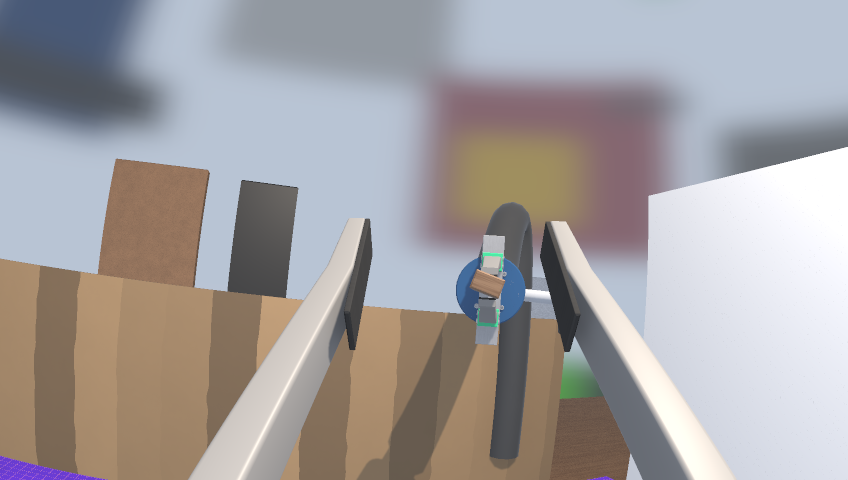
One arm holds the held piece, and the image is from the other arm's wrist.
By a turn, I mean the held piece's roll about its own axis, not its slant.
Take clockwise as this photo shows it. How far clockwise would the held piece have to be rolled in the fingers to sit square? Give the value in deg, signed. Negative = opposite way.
-18

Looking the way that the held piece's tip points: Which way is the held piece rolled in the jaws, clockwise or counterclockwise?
counterclockwise
